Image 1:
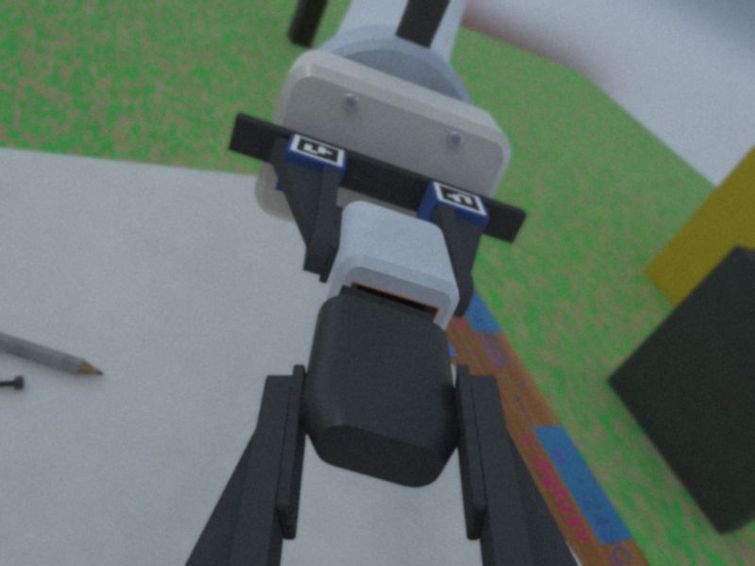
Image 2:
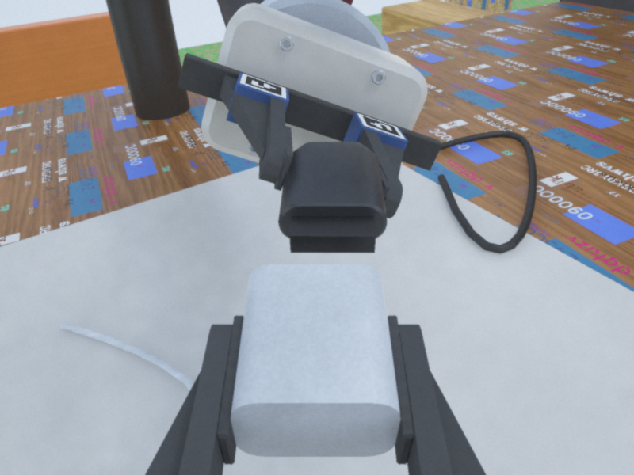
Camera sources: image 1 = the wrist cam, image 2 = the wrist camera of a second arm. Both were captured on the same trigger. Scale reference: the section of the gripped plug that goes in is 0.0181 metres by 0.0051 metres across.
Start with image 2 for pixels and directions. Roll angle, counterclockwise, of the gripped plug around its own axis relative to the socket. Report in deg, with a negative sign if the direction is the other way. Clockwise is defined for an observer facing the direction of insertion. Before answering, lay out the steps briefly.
Across its tip, its midline runs from x=289, y=244 to x=375, y=244
Matched to the socket, that would run from x=289, y=243 to x=375, y=245
So it's rolled about 1° clockwise
So: -1
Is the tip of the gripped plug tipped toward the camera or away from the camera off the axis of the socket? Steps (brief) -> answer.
Tip at x=332, y=244
30 mm back along its center line: x=332, y=169
If it were straight, that would be at x=329, y=164
The difference has a component of 4.8 px away from the camera
At about 3.27 px/mm, that's 4.8 / 3.27 = 1.5 mm
Its back end leans asin(1.5 / 30) = 3° that way, so its tip points toward the camera
So: toward
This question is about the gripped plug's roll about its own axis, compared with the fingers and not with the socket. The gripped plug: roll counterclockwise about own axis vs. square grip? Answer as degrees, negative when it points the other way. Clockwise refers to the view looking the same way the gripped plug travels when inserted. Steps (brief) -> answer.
Across its tip, its midline runs from x=289, y=244 to x=375, y=244
Square in the fingers, that would run from x=291, y=232 to x=371, y=256
So it's rolled about 21° clockwise
So: -21
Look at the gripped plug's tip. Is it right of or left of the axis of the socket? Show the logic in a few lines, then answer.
Tip at x=332, y=244, socket at x=316, y=287
Gap along the axis ≈ 8.9 mm
Pushed straight in, it lands at x=333, y=274
Its miss has a component of 17.4 px right
Scale that way ≈ 4.98 px/mm
Offset = 17.4 / 4.98 = 3.5 mm
So: right
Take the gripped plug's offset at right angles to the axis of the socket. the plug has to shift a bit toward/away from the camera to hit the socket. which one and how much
away, 3.7 mm
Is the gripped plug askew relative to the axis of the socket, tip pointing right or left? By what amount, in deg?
left, 1°
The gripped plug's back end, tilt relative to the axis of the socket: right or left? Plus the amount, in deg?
right, 1°
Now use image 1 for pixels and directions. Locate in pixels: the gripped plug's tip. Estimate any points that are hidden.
x=383, y=309
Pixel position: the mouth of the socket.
x=391, y=306
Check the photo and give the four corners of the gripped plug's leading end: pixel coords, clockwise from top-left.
x=342, y=283, x=432, y=313, x=422, y=334, x=333, y=305
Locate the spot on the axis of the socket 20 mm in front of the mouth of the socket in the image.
x=395, y=365
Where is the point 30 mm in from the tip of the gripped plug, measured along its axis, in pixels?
x=380, y=421
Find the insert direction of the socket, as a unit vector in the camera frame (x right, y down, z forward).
[-0.02, -0.48, 0.88]
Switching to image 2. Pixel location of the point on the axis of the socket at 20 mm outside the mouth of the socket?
x=316, y=224
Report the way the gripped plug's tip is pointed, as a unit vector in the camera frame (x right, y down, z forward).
[-0.03, 0.63, -0.77]
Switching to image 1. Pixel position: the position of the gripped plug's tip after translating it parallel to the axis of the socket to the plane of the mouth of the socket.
x=382, y=286
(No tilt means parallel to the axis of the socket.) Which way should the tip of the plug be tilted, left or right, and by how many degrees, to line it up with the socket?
Left, 2 degrees
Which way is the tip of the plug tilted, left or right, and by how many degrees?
Right, 2 degrees
